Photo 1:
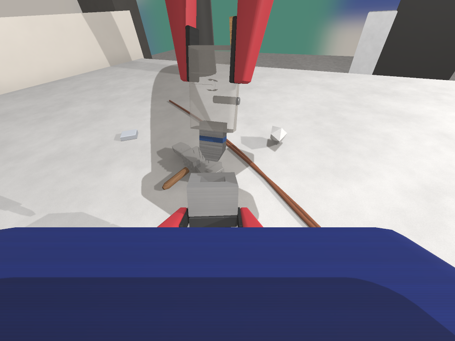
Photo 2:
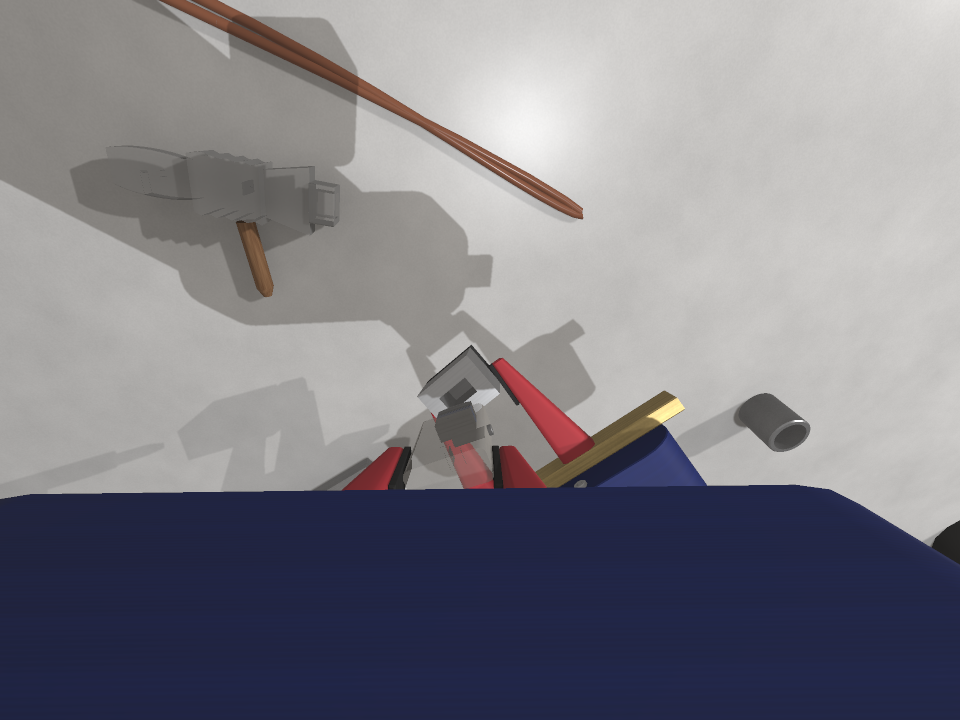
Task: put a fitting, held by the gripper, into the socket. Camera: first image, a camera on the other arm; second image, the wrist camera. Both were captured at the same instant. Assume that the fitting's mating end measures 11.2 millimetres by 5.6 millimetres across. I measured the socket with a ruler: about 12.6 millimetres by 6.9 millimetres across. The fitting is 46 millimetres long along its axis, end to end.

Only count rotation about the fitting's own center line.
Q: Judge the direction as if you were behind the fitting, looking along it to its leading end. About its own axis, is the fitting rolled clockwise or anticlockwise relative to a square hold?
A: Anticlockwise
